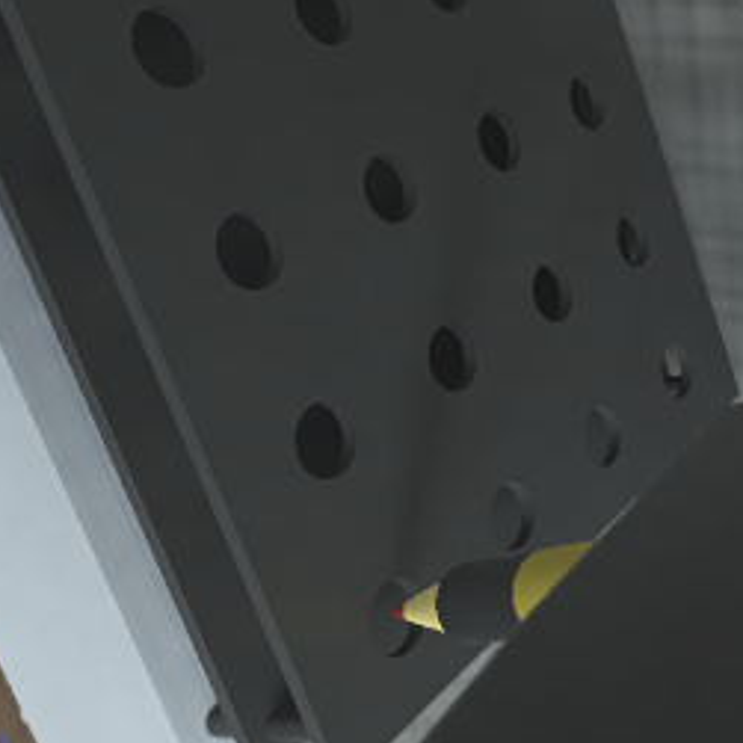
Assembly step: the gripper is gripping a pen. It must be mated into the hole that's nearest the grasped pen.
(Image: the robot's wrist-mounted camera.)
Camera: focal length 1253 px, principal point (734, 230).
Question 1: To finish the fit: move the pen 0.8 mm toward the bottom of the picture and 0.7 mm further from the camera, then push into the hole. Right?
No. Tilt the pen's rear end 3° toward the bottom of the picture and 17° further from the camera, pivoting on its leading end. Then make that move, and guide it straight in.
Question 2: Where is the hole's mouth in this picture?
(397, 617)
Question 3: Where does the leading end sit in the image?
(395, 612)
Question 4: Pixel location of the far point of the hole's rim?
(424, 617)
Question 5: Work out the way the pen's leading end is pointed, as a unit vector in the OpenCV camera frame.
[-0.66, 0.27, 0.70]
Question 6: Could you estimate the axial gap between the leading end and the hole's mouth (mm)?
0.3 mm
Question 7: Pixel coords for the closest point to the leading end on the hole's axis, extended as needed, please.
(398, 617)
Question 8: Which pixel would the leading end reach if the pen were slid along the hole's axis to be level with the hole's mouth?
(394, 612)
